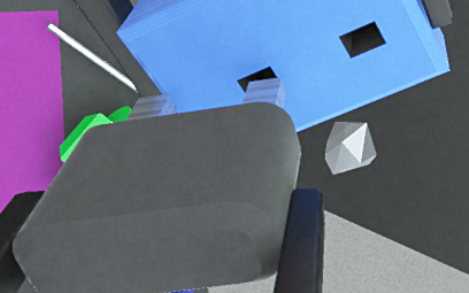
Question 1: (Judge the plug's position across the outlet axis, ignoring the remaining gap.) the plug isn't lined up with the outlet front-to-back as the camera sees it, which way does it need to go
forward, toward the camera
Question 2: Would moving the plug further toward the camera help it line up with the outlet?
Yes
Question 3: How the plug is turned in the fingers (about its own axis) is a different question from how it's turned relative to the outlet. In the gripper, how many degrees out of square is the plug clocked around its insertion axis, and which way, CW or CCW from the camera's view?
9° CCW
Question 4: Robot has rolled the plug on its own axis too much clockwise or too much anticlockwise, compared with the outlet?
clockwise
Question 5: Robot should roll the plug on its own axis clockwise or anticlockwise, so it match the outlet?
anticlockwise
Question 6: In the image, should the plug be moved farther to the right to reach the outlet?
Yes
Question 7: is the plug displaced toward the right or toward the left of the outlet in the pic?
toward the left
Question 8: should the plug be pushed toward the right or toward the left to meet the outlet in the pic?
toward the right
